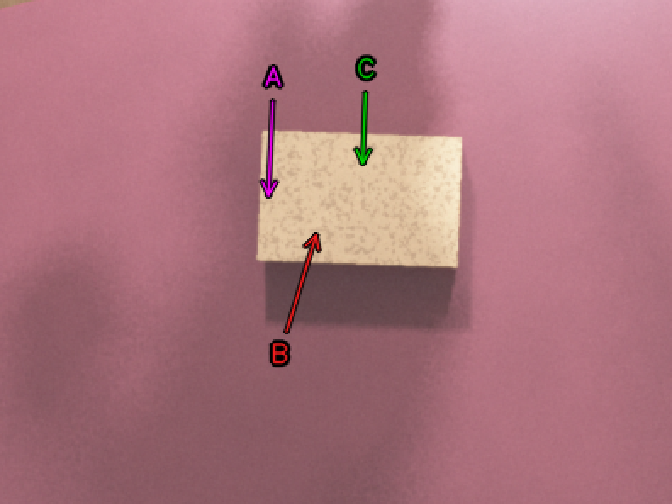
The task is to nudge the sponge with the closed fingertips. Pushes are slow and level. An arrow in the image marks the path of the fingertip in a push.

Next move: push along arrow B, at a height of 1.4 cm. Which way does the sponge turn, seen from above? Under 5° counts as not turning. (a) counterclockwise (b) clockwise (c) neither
b
